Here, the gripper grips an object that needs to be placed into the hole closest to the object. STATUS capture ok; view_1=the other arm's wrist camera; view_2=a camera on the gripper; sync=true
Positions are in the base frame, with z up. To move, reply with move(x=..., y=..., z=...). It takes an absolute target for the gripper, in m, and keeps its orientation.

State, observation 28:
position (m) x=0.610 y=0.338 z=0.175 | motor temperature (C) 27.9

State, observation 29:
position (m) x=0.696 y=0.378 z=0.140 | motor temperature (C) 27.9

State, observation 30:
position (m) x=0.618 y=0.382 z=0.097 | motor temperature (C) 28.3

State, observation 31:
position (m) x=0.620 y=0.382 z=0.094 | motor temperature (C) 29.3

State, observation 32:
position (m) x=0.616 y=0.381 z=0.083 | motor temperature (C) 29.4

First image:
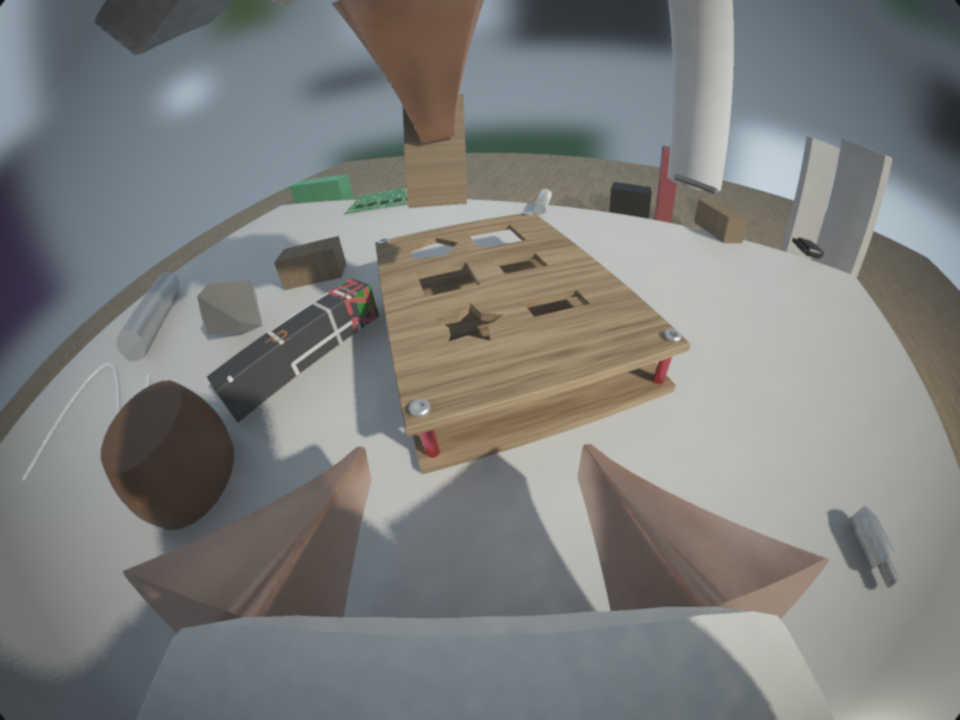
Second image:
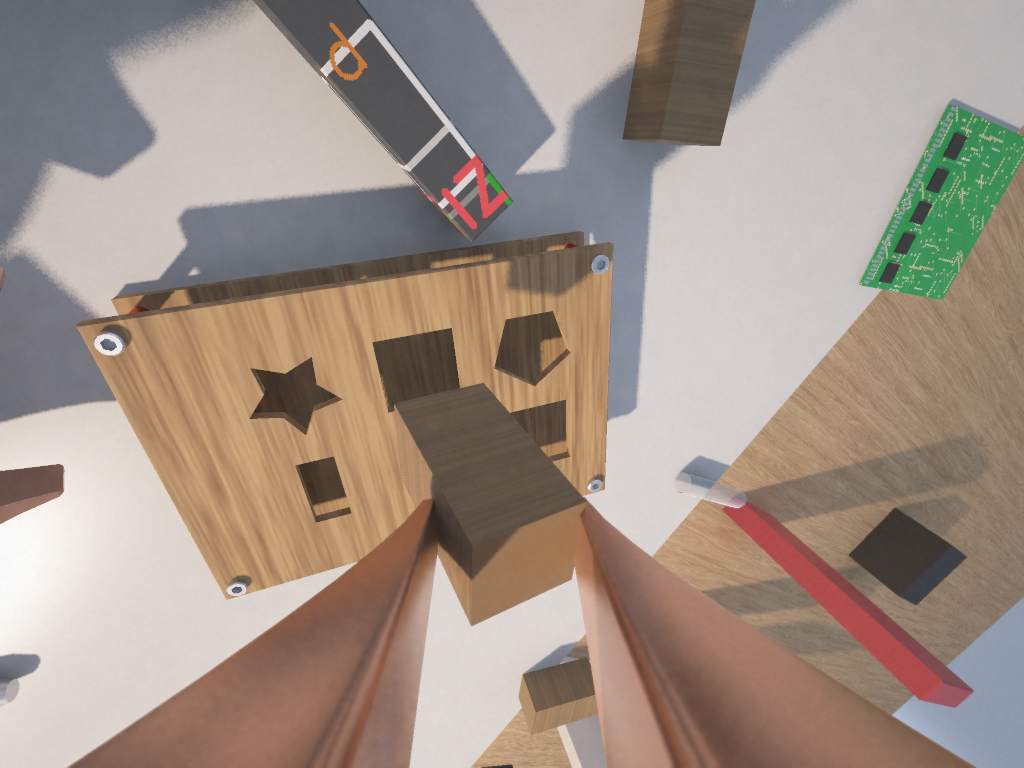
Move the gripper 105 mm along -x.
move(x=0.511, y=0.381, z=0.083)
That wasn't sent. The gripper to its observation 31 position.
move(x=0.620, y=0.382, z=0.094)
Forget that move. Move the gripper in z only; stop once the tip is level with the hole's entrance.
move(x=0.616, y=0.381, z=0.047)
